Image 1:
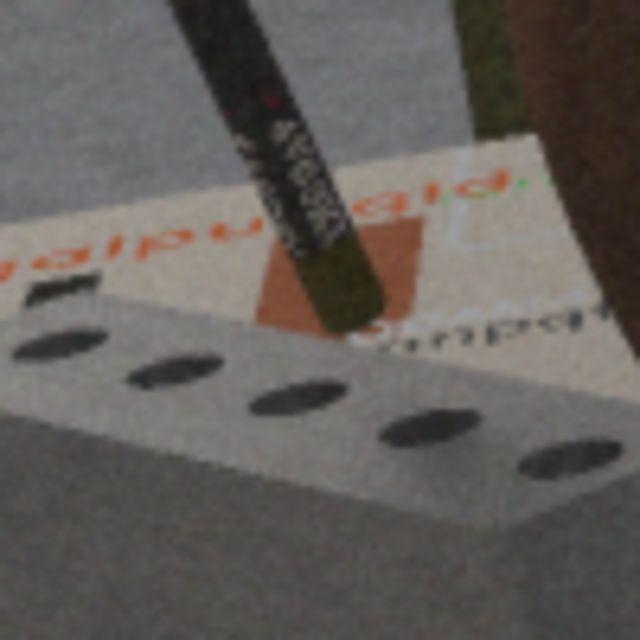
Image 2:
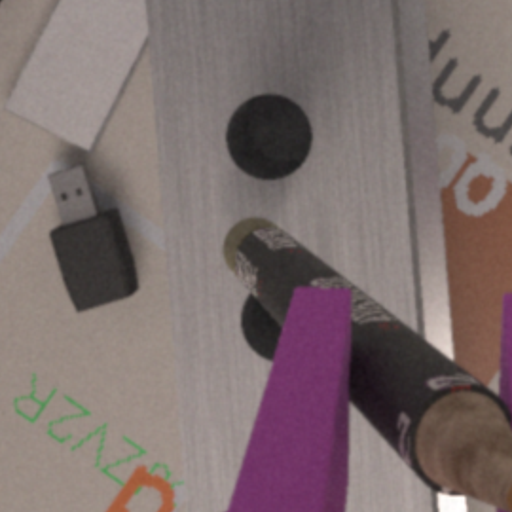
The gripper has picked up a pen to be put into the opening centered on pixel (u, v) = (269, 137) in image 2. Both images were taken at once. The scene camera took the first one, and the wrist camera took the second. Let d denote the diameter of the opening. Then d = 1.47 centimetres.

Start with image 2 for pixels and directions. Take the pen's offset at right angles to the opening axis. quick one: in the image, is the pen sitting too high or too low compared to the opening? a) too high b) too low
b
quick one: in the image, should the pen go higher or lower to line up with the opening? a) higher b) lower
a
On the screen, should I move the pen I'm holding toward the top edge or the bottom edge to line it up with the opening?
top
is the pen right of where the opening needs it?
no
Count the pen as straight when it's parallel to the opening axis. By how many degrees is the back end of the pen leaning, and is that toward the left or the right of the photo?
15°, toward the right.
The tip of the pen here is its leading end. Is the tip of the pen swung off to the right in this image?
No.
